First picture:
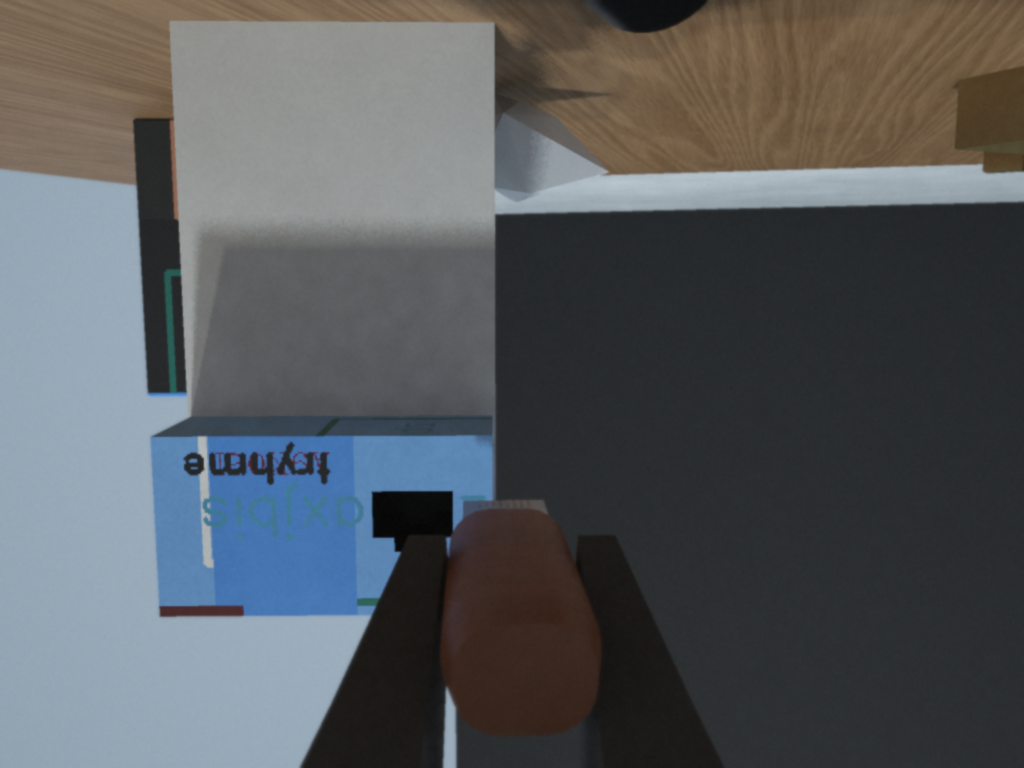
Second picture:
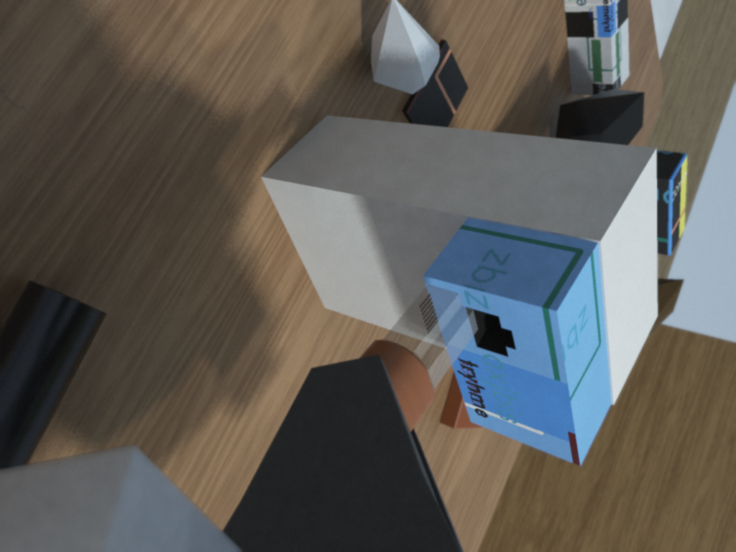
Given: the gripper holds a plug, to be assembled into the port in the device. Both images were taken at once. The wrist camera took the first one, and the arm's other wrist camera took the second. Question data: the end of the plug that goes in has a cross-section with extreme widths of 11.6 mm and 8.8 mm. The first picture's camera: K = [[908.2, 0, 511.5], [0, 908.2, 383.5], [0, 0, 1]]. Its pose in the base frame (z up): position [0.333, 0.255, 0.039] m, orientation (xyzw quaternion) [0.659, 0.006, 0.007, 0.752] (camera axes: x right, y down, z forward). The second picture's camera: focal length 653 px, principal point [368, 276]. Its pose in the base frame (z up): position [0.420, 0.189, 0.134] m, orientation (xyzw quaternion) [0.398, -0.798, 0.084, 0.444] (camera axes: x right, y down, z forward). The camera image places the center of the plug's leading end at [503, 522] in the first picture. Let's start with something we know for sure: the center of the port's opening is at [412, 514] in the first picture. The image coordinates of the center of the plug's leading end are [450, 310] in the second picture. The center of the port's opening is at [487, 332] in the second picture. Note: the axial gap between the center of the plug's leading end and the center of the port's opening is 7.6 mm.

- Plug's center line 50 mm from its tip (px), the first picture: [522, 664]
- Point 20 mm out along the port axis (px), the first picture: [399, 556]
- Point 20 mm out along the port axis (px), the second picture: [436, 408]
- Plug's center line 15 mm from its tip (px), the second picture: [404, 369]
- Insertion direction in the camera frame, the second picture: [0.56, -0.67, 0.49]
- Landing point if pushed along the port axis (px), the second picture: [470, 282]
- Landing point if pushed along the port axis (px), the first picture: [502, 508]
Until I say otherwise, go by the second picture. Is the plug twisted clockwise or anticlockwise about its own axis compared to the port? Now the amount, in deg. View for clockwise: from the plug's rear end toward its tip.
0 degrees
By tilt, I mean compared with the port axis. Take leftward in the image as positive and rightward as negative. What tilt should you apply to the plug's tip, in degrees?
2°
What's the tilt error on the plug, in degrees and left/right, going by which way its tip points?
2° right
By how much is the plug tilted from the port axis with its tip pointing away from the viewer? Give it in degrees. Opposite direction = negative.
1
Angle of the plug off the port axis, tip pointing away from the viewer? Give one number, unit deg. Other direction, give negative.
1
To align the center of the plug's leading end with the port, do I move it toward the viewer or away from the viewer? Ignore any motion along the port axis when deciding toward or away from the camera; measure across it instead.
Away
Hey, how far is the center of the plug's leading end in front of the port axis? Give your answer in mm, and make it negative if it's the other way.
11.3
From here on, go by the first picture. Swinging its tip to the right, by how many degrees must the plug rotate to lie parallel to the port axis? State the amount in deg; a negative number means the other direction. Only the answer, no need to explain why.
1
